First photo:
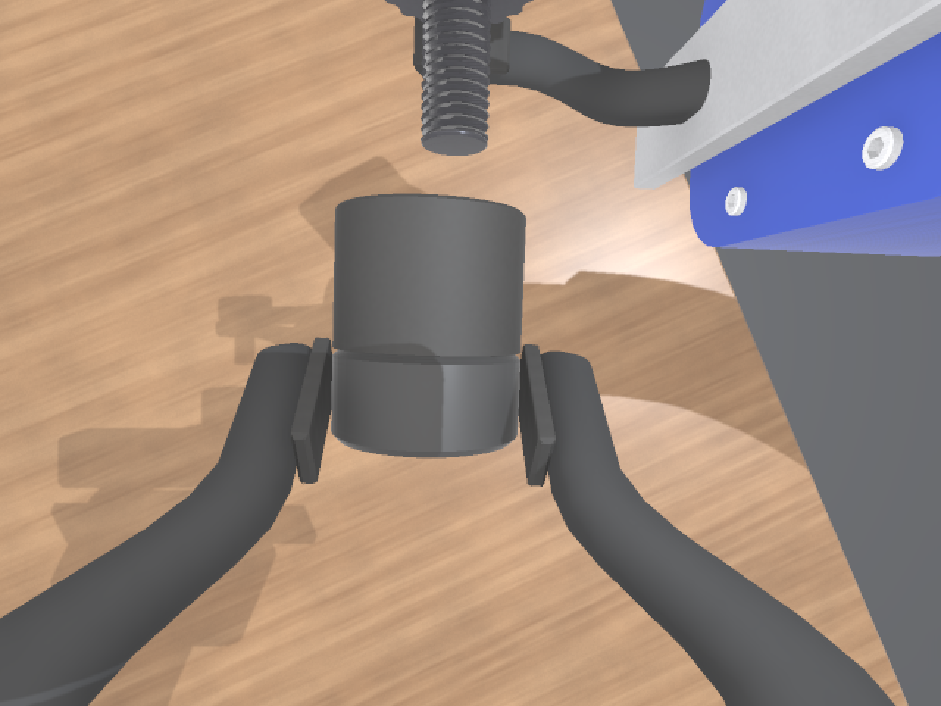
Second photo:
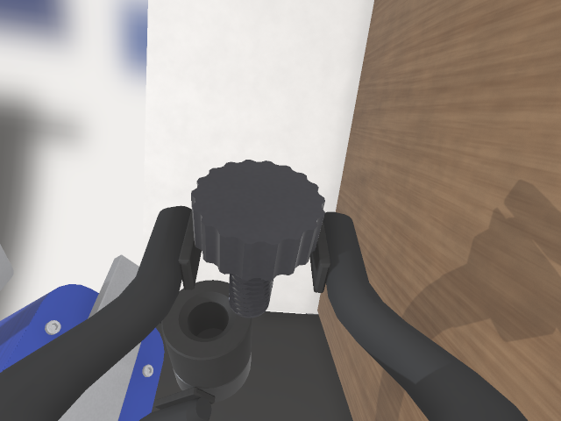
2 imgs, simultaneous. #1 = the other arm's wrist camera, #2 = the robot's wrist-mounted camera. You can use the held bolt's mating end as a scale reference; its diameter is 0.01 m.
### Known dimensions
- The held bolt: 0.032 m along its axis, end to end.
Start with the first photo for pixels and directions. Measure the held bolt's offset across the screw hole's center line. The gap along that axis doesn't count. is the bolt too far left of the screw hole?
no

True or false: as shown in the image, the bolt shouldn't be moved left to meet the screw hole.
False

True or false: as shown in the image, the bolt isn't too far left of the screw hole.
True

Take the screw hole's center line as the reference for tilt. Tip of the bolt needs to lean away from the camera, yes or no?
Yes

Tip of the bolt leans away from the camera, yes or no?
No

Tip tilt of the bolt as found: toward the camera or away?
As found, the tip is tilted 3° toward the camera.

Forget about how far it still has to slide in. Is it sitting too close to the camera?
No

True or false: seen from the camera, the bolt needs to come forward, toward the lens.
True
